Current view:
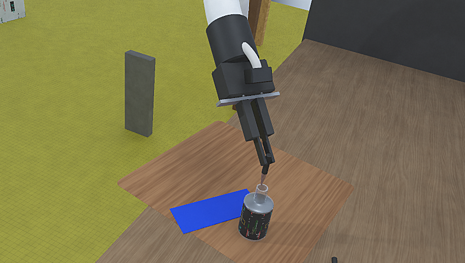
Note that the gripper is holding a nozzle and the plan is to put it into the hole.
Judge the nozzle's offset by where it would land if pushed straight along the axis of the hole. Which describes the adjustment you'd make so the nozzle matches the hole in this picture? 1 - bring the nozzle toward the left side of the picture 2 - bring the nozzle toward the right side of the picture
2
